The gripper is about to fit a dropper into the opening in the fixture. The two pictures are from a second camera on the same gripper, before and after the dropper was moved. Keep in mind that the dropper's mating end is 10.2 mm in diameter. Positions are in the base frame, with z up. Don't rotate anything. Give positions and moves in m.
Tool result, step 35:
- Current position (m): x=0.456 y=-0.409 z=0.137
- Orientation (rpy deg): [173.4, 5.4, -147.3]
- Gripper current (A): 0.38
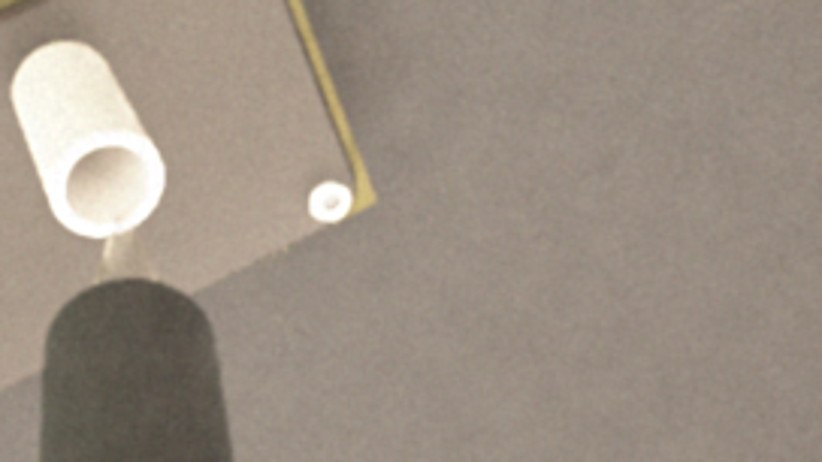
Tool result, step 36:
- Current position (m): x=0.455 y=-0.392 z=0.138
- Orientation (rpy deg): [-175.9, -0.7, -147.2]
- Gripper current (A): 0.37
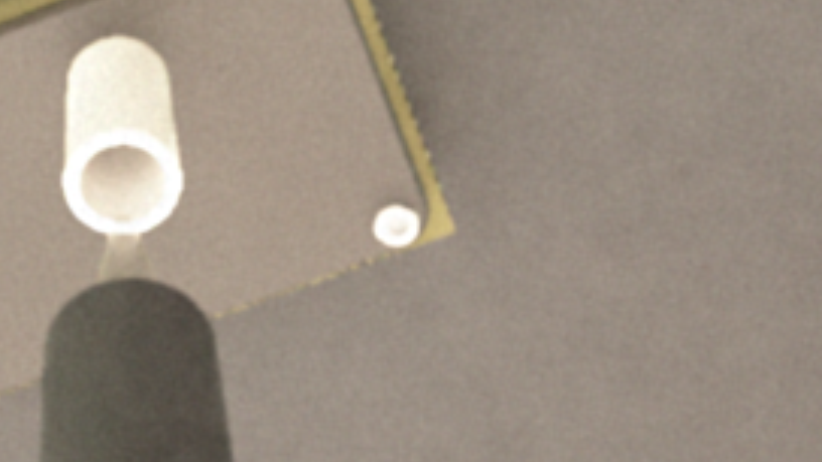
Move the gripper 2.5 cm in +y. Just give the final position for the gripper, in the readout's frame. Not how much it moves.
x=0.455 y=-0.367 z=0.138
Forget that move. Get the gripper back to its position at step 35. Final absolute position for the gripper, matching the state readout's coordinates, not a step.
x=0.456 y=-0.409 z=0.137
